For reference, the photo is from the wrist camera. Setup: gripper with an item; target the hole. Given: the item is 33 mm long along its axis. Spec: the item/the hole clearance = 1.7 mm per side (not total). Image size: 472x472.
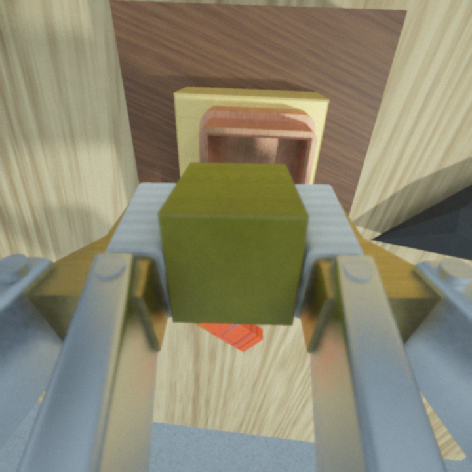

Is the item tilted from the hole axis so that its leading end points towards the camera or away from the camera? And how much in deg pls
3° away
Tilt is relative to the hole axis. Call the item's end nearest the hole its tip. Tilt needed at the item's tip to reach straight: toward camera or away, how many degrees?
Toward, 3°
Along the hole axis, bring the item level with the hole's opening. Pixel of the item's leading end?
[238, 193]
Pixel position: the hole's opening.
[254, 185]
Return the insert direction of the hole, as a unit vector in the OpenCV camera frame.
[0.05, -0.54, 0.84]
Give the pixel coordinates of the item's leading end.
[237, 206]
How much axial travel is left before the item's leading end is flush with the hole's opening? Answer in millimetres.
9 mm
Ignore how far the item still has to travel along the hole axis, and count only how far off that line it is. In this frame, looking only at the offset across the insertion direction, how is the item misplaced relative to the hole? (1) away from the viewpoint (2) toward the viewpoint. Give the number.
1
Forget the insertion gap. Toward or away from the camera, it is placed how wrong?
Too far away from the camera
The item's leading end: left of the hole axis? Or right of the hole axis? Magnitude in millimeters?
5 mm left
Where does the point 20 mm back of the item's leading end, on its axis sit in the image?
[234, 242]
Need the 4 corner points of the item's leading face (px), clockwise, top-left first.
[192, 163], [283, 165], [276, 243], [197, 241]
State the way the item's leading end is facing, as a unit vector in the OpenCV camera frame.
[0.03, -0.49, 0.87]
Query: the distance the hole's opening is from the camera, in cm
8.7 cm
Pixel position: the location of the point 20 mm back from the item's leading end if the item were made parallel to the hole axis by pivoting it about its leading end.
[232, 246]
